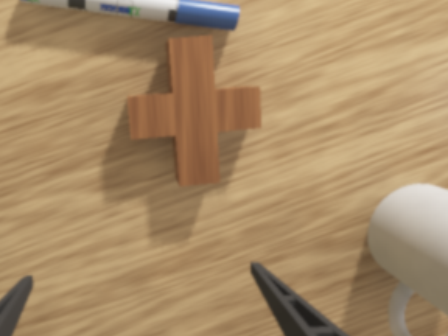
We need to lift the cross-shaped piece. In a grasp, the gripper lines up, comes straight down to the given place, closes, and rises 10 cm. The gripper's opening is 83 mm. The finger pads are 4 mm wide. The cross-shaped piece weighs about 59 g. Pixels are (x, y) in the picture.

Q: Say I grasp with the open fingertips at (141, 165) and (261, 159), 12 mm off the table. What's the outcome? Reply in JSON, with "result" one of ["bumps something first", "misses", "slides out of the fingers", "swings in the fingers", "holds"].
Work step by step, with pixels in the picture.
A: Way in: clear.
The fingers overlap it by 11 mm from their tips.
Width at the pads: 27 mm
Once gripped, the pads press on it about 5° from head-on.
Weight: about 59 g
Center of mass: (192, 111), 35 mm horizontally from the middle of where it's gripped
The pads can hold that.
Answer: {"result": "holds"}
